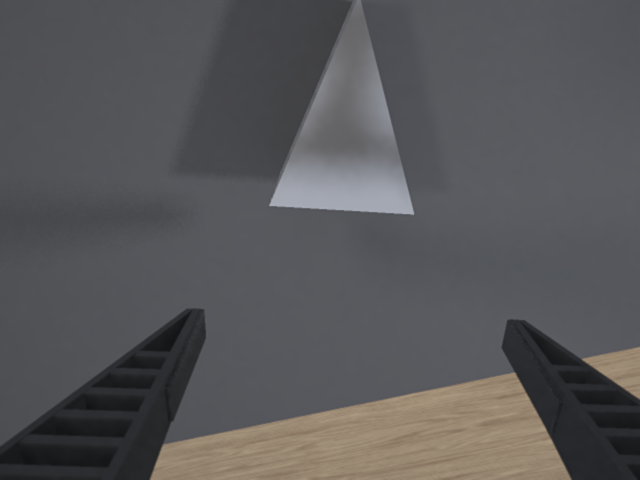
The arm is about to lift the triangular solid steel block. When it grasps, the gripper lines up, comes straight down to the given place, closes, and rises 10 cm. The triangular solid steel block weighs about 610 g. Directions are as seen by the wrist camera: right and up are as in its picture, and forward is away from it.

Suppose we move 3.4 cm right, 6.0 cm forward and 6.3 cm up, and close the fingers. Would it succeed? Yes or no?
No
